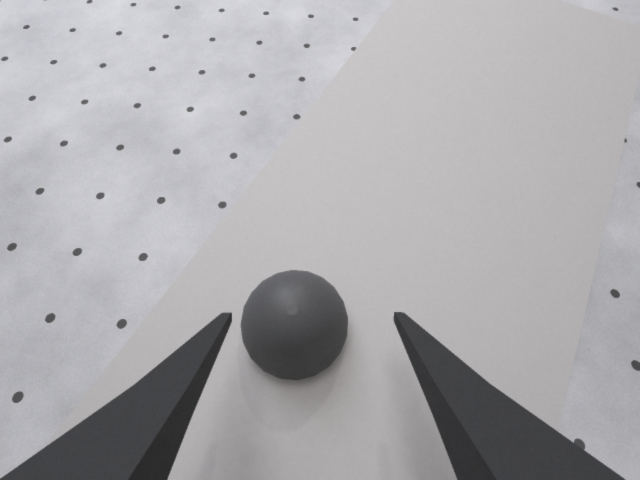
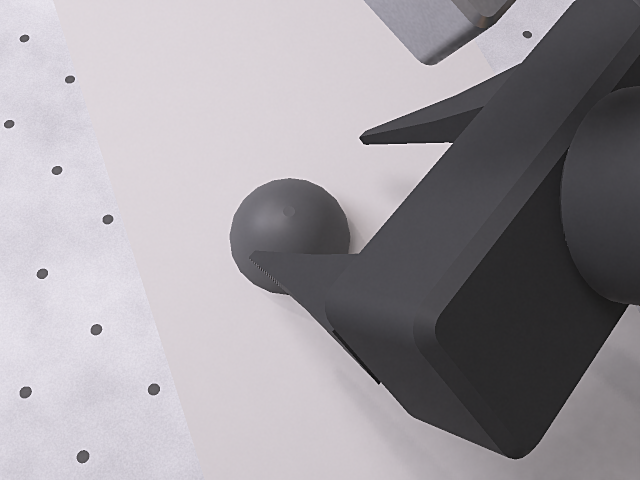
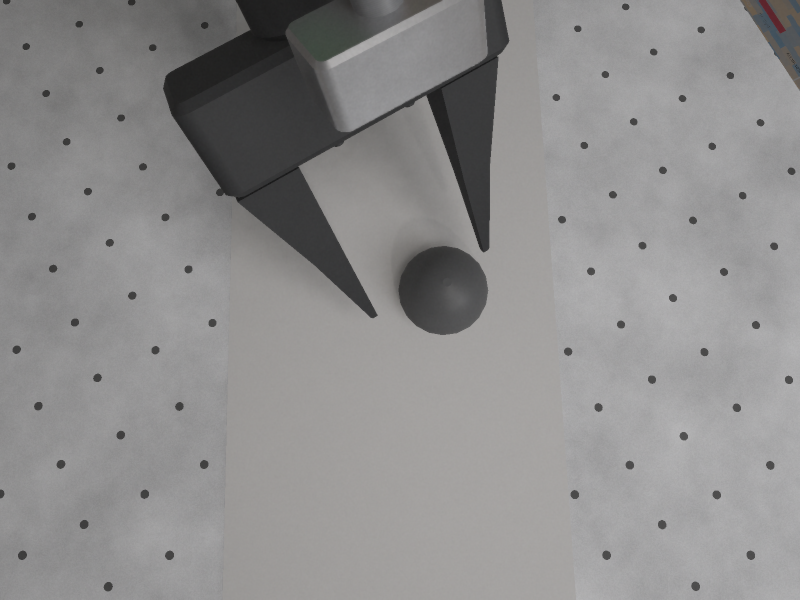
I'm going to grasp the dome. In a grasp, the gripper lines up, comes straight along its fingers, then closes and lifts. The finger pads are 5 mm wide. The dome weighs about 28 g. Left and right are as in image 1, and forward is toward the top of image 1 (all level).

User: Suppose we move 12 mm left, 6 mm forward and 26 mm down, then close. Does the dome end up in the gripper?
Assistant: Yes.

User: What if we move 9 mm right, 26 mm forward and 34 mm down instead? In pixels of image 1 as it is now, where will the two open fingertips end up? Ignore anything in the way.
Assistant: [266, 283] and [392, 283]

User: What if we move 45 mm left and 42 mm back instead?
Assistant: [103, 424] and [288, 422]

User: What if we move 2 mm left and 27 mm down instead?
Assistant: [238, 328] and [377, 328]

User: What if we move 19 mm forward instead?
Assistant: [236, 274] and [389, 274]

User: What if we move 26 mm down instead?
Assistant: [242, 328] and [382, 328]

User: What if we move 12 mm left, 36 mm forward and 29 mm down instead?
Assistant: [227, 263] and [355, 263]

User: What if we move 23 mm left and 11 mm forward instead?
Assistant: [184, 291] and [341, 291]
